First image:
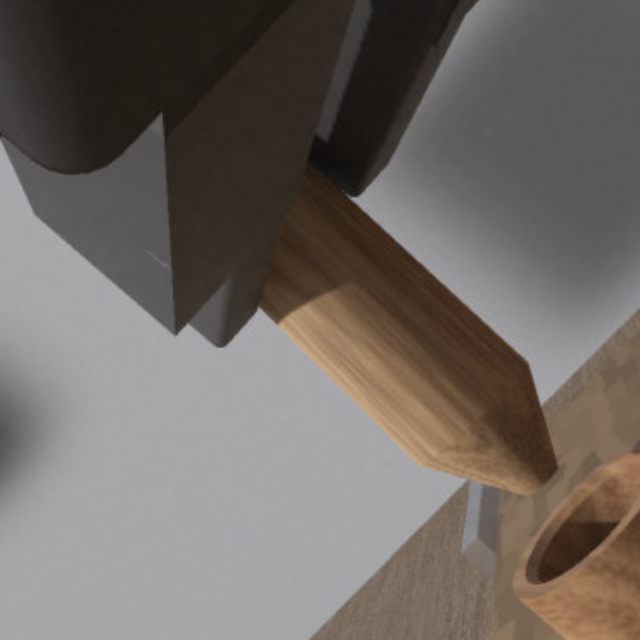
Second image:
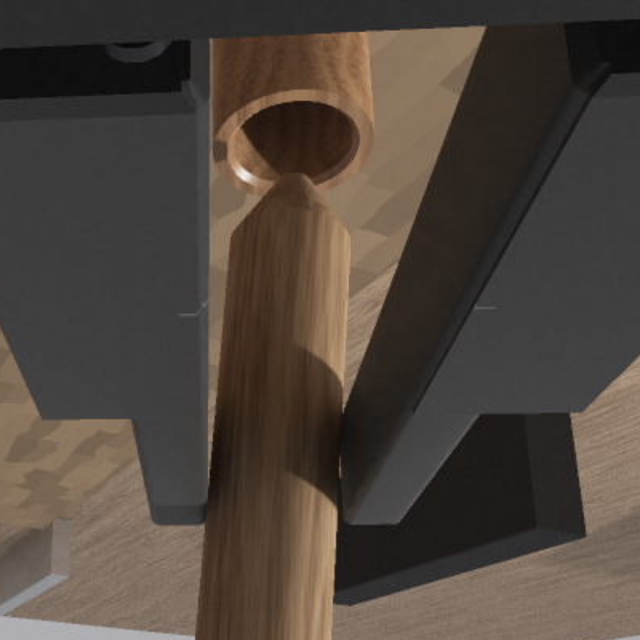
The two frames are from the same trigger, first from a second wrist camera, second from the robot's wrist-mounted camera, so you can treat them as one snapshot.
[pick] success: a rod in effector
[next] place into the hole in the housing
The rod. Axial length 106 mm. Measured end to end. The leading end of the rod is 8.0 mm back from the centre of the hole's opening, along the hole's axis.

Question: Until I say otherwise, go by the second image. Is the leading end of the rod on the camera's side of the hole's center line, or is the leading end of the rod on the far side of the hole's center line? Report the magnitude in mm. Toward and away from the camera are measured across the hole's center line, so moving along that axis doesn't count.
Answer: 0.2 mm to the far side

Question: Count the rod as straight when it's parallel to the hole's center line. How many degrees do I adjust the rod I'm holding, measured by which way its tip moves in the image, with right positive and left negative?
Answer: -5°

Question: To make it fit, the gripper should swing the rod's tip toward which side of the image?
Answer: Left

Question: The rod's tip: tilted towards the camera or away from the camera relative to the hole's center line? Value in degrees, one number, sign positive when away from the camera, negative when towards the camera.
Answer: -1

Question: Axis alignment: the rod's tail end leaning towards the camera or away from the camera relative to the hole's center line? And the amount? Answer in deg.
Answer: 1 deg away
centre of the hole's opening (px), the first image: (586, 517)
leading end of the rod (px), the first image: (542, 481)
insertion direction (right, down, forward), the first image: [0.74, 0.64, -0.21]
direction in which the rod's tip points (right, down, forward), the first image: [0.67, 0.69, -0.26]
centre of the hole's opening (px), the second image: (292, 148)
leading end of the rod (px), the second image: (293, 182)
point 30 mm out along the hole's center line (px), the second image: (297, 278)
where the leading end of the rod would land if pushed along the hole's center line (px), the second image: (292, 149)
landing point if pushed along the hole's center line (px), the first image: (585, 517)
